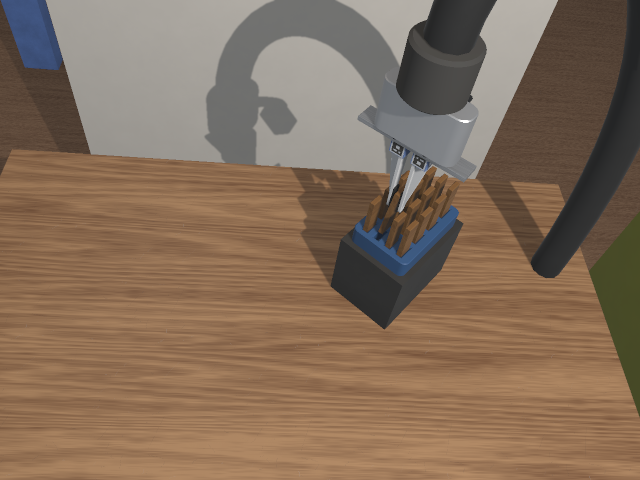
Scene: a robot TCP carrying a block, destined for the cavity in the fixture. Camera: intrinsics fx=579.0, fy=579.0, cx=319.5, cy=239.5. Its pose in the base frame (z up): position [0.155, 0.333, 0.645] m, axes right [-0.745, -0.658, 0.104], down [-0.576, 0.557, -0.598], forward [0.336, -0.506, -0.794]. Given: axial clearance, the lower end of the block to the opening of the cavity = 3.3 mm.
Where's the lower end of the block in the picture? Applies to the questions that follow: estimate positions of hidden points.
(384, 229)

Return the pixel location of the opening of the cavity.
(380, 233)

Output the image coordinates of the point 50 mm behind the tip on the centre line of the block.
(396, 201)

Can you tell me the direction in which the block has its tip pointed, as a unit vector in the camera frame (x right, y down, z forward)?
[-0.19, 0.59, 0.78]

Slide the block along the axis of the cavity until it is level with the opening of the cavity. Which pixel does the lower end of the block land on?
(383, 231)

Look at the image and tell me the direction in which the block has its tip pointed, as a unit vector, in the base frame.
[0.06, 0.06, -1.00]

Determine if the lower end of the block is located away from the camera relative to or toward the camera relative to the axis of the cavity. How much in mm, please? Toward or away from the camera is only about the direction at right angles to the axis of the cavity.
Away, 5.0 mm

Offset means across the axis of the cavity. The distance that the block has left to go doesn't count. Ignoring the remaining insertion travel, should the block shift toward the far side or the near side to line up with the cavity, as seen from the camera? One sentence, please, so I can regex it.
It should shift toward the near side.

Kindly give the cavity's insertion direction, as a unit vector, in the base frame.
[0.00, 0.00, -1.00]

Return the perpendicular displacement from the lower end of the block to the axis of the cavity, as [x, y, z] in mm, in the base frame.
[-0.1, 5.5, 0.0]

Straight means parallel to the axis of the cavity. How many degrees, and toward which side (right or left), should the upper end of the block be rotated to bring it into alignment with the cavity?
4.7° to the left

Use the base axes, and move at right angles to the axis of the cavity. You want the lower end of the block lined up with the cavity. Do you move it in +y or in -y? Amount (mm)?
+y, 5.5 mm
